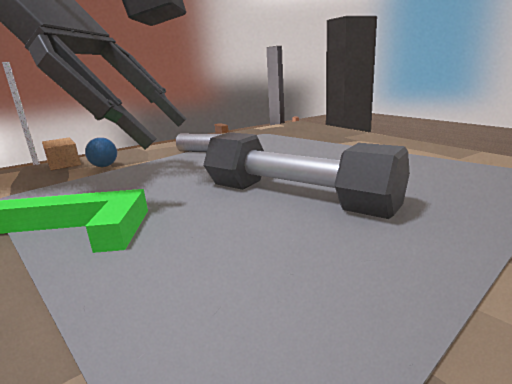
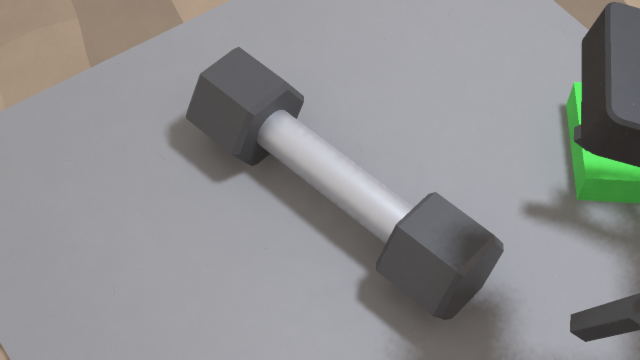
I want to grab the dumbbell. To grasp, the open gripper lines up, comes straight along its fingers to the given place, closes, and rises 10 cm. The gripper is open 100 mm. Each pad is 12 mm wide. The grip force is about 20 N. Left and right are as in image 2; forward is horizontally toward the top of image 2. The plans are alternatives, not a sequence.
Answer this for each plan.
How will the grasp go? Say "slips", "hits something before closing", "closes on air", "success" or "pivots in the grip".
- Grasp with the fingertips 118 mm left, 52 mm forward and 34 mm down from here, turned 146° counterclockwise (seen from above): success
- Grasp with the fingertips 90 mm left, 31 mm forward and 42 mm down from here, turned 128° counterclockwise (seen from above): pivots in the grip
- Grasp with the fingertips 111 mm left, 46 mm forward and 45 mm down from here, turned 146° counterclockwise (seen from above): success
